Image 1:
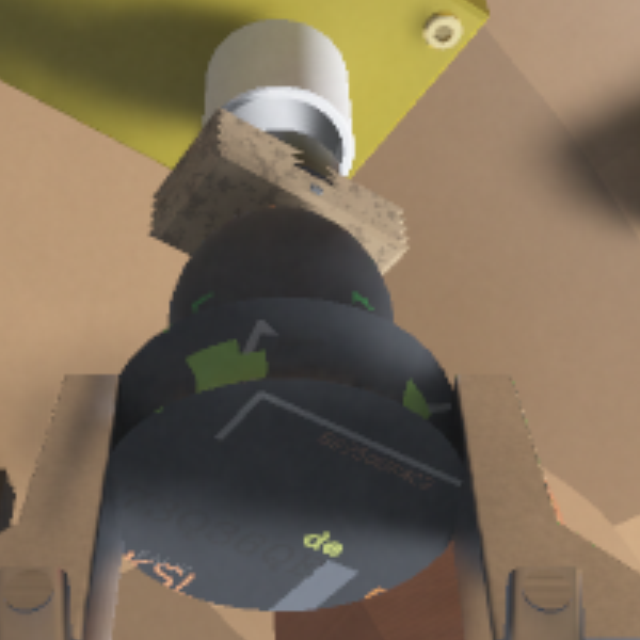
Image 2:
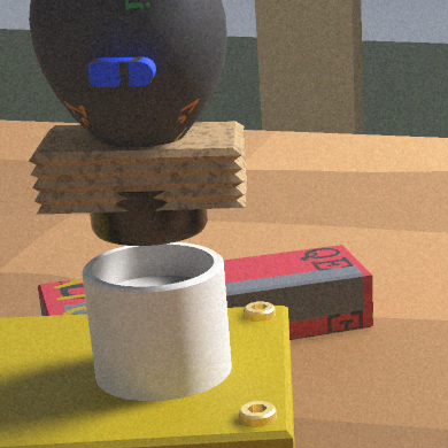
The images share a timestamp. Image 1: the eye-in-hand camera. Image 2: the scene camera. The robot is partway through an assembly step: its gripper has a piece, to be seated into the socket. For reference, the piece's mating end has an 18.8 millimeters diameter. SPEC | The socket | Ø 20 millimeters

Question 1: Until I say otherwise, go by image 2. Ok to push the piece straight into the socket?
Yes. It's lined up and straight, so push it straight in.
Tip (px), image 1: [279, 179]
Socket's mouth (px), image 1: [277, 153]
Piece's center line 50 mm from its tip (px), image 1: [282, 429]
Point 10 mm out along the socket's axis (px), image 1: [278, 193]
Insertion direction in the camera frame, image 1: [-0.01, -0.70, 0.71]
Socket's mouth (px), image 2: [153, 264]
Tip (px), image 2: [150, 227]
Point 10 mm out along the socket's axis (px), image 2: [147, 207]
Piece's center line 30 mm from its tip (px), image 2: [132, 44]
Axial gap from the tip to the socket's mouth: 6.5 mm
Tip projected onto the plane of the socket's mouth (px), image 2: [154, 264]
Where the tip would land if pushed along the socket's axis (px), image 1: [278, 154]
